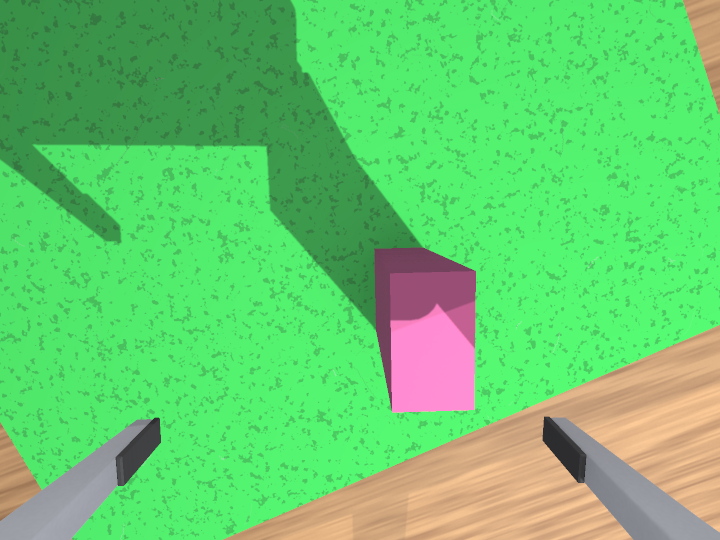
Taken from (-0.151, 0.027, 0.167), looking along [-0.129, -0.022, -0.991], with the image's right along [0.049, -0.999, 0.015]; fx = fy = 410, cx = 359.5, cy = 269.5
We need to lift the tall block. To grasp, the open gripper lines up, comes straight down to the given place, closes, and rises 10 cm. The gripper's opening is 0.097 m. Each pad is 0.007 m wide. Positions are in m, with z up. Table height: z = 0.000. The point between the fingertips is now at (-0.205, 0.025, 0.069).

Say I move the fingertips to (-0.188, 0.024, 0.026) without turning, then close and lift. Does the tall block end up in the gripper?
Yes

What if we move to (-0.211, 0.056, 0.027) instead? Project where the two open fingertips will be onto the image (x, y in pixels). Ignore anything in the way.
(126, 382) and (400, 381)

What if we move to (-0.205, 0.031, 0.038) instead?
(187, 379) and (481, 379)
